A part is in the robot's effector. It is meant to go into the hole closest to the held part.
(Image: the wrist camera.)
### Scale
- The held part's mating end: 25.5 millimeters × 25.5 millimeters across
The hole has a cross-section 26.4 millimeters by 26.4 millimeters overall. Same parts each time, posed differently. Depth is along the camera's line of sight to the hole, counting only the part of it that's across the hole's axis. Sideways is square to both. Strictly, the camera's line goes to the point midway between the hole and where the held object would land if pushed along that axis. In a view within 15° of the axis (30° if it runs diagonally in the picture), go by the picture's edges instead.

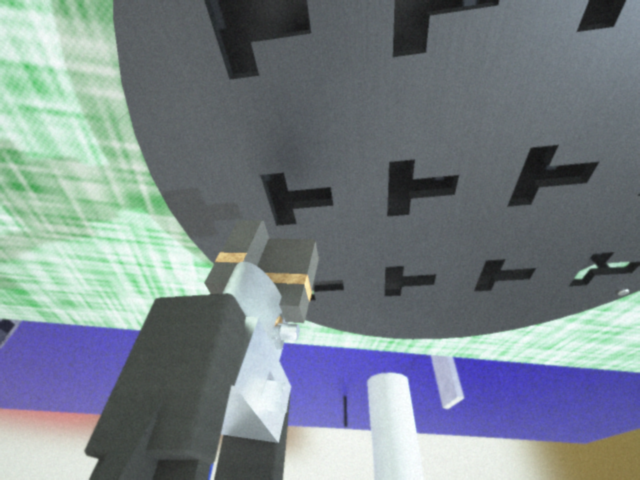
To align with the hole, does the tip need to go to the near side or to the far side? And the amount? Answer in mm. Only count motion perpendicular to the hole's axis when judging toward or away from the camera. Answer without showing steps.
near side, 2.8 mm
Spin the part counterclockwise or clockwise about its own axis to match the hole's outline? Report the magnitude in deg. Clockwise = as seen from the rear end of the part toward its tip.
0 degrees
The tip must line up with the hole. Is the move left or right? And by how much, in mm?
right, 4.2 mm
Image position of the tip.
[282, 247]
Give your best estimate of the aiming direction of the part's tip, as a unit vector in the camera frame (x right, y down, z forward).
[0.15, -0.70, 0.70]

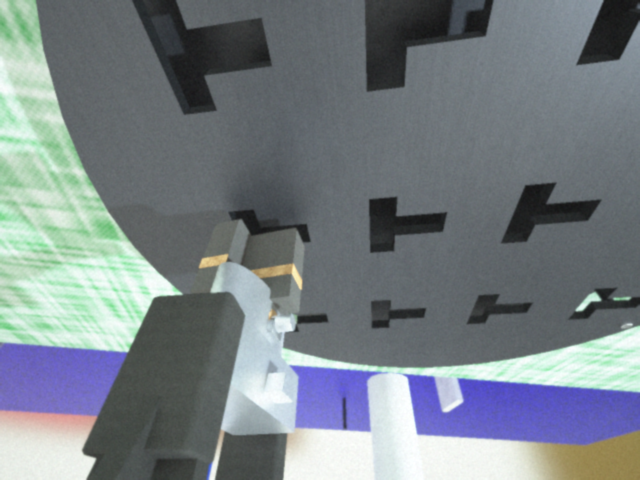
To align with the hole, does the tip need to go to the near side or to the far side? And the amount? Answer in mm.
far side, 2.0 mm
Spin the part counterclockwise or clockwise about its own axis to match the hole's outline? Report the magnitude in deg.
clockwise, 8 degrees
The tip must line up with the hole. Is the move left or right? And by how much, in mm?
right, 2.1 mm
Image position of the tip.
[266, 242]
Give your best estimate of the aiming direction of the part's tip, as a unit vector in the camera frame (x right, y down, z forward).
[0.02, -0.73, 0.68]

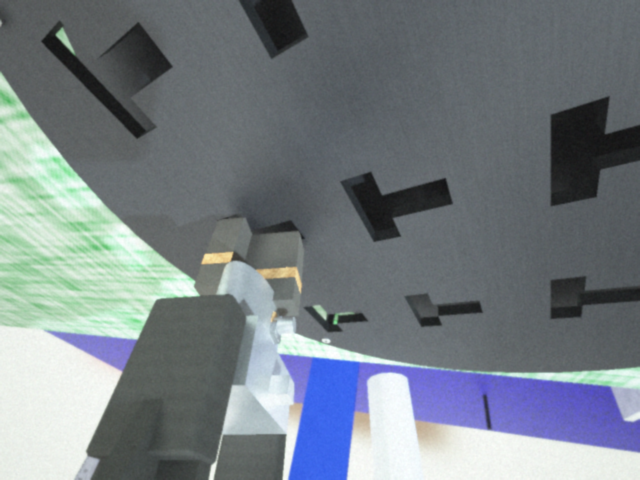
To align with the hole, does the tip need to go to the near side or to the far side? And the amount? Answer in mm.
far side, 0.2 mm
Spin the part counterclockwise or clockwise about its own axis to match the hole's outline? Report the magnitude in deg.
counterclockwise, 21 degrees
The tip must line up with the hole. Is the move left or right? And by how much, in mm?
left, 0.3 mm
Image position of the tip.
[266, 242]
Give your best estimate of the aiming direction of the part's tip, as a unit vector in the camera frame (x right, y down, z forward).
[0.02, -0.73, 0.68]

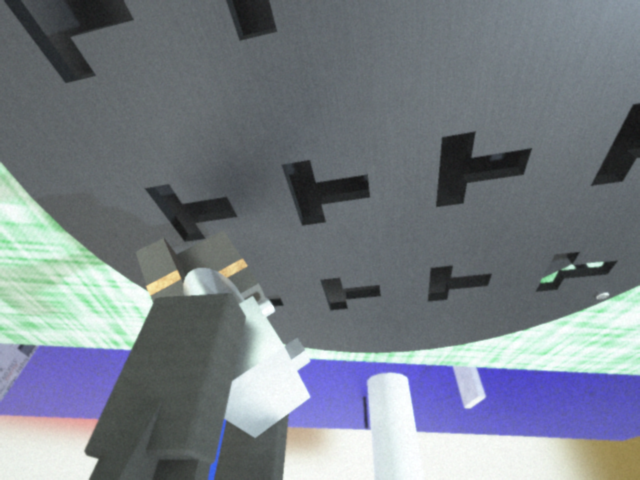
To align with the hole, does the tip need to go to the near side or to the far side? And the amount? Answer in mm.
near side, 4.3 mm
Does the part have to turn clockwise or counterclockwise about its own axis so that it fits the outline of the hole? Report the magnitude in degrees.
counterclockwise, 4 degrees
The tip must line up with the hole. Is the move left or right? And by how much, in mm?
left, 4.1 mm
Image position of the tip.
[193, 255]
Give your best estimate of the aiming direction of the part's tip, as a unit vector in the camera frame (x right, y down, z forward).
[-0.55, -0.60, 0.58]
